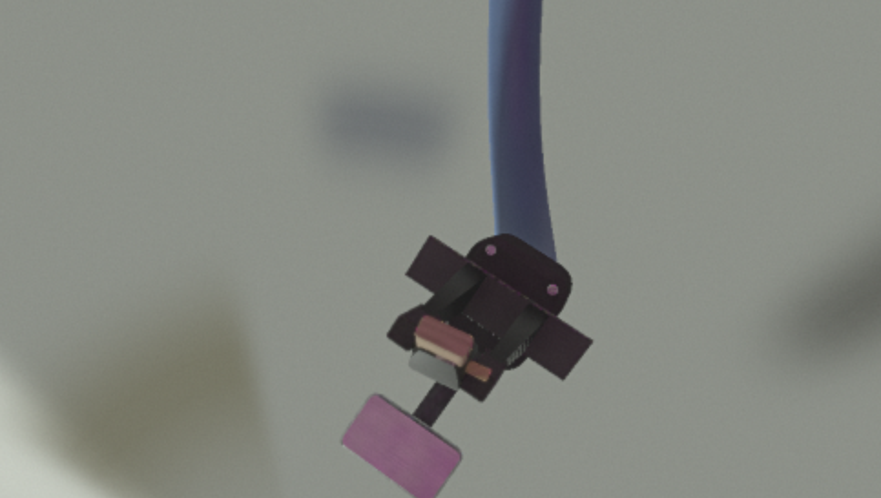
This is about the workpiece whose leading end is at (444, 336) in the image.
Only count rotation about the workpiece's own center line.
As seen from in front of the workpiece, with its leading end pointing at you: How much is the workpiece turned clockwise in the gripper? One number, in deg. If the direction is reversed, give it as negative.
-9.0
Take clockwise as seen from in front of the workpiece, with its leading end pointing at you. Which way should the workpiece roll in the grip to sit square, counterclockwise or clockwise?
Clockwise
